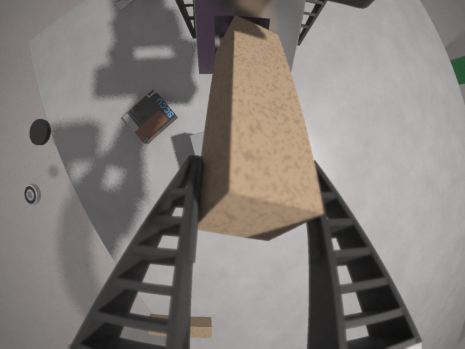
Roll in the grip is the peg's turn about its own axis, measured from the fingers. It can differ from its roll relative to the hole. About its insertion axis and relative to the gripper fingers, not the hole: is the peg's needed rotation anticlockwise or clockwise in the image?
anticlockwise
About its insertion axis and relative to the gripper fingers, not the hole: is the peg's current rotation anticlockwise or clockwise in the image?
clockwise
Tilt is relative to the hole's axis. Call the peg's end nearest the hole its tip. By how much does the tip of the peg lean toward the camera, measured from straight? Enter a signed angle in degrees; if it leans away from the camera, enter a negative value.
2°
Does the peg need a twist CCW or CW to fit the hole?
It needs a 23° twist CCW.
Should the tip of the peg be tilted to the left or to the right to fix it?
The tip should be tilted to the right.
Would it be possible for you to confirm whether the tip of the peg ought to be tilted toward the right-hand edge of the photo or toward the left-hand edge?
It ought to be tilted toward the right-hand edge.
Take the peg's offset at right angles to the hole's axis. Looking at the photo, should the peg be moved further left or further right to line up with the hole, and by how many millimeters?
Further left, 3.0 mm
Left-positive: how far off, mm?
-3.0 mm
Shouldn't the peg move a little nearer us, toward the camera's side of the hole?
Yes
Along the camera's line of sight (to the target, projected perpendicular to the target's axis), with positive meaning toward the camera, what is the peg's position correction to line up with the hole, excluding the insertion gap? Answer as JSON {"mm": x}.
{"mm": 1.4}
